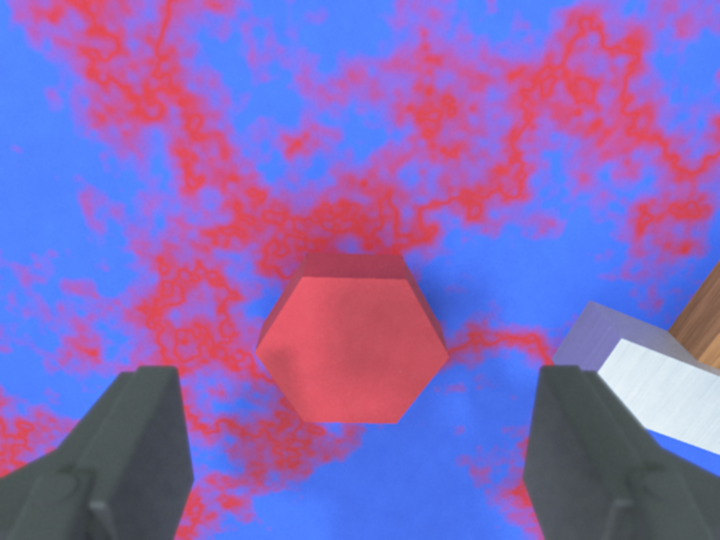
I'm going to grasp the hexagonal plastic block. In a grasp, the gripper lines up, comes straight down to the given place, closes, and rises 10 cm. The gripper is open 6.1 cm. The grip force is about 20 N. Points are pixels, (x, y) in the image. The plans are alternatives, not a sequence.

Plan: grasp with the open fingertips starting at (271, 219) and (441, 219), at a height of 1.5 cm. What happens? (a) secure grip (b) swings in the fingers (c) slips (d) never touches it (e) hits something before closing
d

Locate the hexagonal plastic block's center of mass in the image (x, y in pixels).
(352, 339)

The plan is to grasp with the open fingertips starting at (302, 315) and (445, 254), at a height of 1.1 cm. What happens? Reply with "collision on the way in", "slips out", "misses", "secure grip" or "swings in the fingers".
collision on the way in
